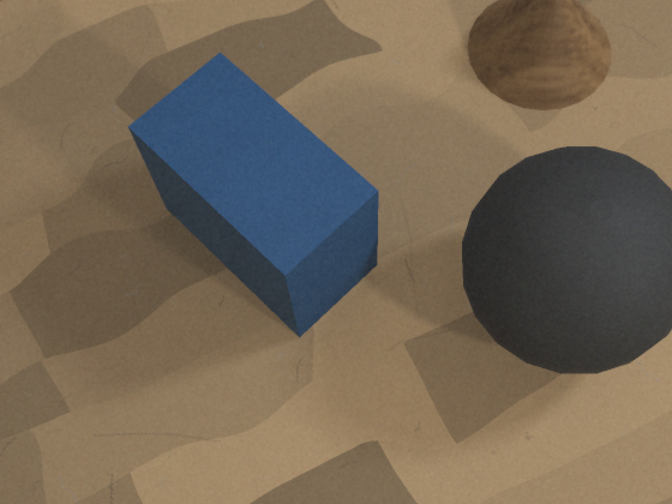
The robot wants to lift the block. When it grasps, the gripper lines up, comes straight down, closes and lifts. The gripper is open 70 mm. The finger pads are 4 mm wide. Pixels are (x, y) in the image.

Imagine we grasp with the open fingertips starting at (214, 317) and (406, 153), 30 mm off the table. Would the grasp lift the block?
Yes
